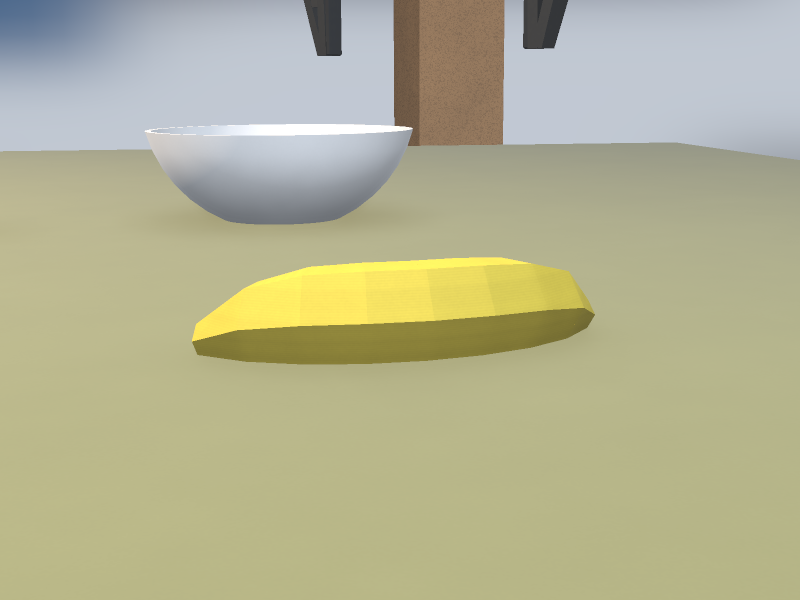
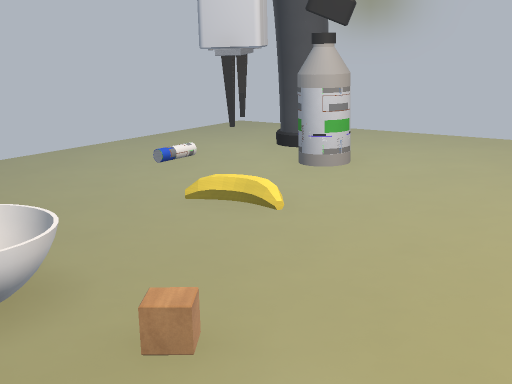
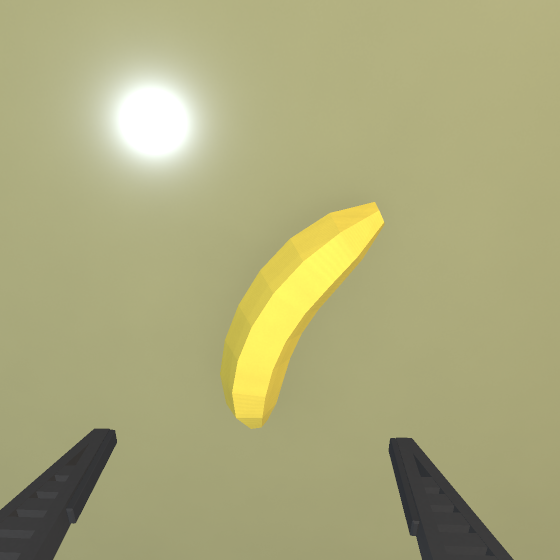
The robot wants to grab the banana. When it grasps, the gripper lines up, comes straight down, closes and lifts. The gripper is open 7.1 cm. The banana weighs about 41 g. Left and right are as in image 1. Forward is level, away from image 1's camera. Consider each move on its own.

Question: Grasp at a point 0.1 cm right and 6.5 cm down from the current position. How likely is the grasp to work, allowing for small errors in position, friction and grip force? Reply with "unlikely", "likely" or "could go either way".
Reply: could go either way

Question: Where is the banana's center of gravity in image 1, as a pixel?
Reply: (414, 310)

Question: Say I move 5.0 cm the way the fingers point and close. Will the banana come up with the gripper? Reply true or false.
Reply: false
